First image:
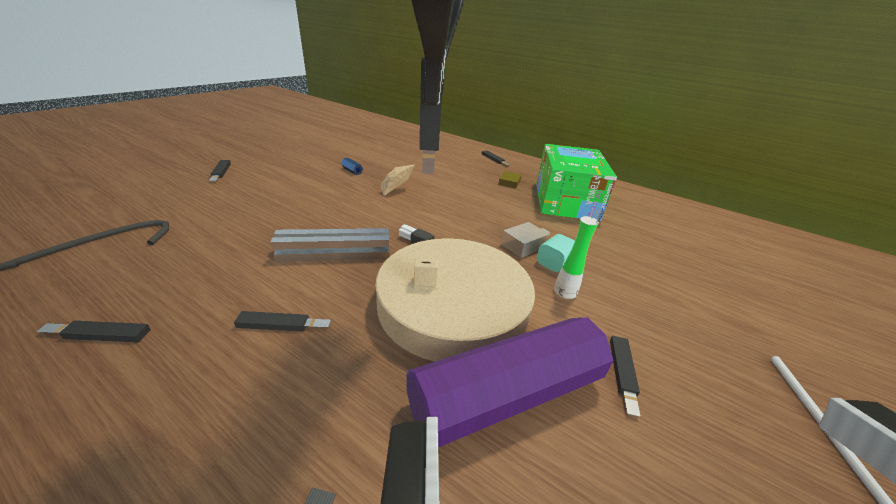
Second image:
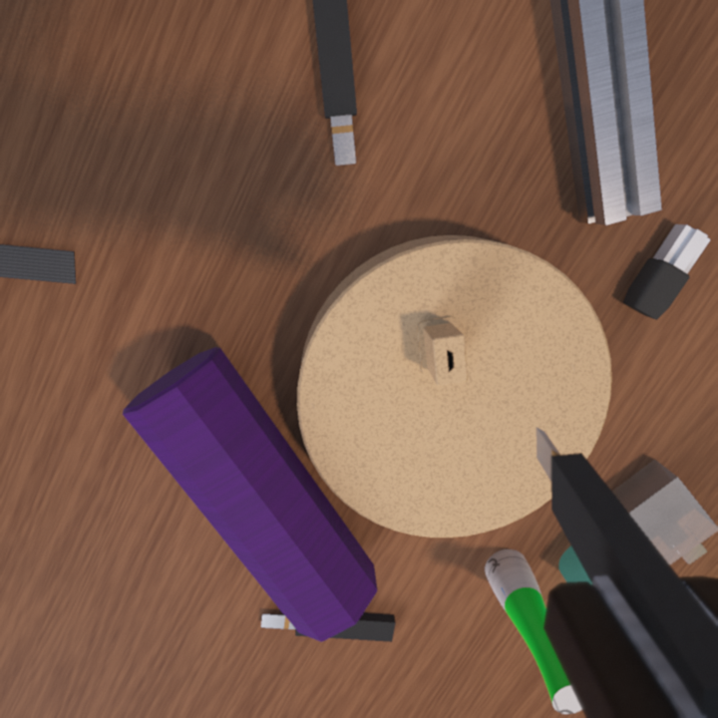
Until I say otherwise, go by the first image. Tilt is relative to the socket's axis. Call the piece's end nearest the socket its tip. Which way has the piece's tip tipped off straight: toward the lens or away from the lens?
Away from the lens, by 5°.

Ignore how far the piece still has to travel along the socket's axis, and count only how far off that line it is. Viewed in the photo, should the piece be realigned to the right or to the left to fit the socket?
Right

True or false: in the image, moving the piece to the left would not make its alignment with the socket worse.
False

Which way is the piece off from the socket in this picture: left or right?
left

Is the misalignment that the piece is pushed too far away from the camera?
Yes

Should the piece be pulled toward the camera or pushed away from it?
pulled

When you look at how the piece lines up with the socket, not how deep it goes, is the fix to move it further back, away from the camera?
No
